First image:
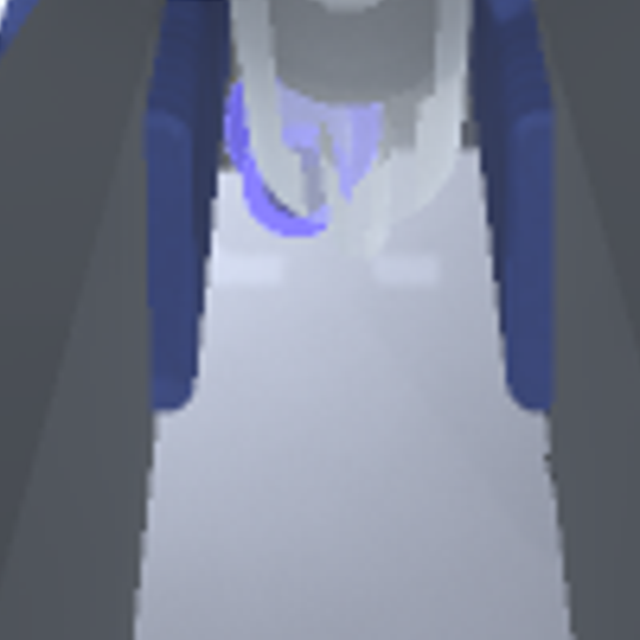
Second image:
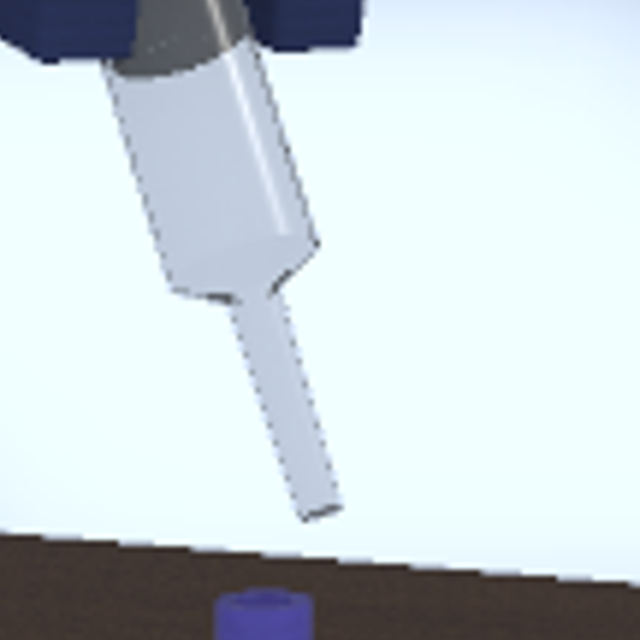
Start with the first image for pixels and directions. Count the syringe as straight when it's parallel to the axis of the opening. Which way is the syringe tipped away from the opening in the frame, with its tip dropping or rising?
dropping
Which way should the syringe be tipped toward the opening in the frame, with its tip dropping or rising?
rising
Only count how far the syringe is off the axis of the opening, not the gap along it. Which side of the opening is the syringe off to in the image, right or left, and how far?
Right, 5.0 mm
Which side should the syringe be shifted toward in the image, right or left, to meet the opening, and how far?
Left, 5.0 mm
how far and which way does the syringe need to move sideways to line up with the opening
5.0 mm left
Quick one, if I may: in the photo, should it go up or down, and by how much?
Up, 2.4 mm
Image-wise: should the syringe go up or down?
Up
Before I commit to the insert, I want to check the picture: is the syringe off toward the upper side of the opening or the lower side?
It's off toward the lower side in the picture.
